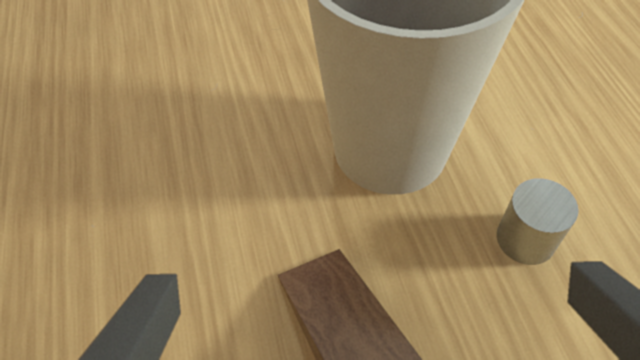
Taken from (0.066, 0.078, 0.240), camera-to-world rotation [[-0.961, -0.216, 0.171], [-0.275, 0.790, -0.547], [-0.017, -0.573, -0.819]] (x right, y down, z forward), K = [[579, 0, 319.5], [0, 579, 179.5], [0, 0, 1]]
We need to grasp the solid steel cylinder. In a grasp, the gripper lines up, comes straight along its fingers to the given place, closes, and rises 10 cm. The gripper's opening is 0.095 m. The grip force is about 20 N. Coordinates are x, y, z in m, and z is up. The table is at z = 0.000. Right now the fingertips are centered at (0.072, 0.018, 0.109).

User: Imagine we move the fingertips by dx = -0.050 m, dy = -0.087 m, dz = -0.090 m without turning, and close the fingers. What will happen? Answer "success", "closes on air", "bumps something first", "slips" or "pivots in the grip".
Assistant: success

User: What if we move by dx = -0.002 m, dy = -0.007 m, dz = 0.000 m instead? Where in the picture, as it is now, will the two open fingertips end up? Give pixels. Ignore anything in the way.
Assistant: (198, 271) and (578, 259)

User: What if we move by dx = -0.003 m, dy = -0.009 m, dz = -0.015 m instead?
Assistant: (215, 291) and (563, 281)

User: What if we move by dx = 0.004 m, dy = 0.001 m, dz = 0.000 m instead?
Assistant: (164, 293) and (553, 282)

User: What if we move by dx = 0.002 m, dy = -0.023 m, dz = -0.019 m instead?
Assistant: (217, 248) and (541, 239)
